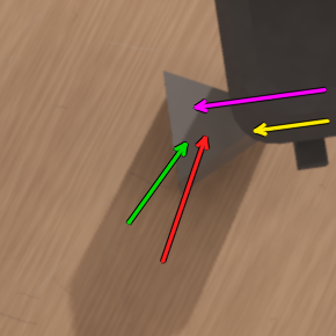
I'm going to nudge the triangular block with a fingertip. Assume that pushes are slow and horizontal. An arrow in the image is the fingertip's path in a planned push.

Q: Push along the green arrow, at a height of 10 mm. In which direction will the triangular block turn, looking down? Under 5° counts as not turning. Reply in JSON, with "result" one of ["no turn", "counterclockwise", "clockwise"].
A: {"result": "no turn"}
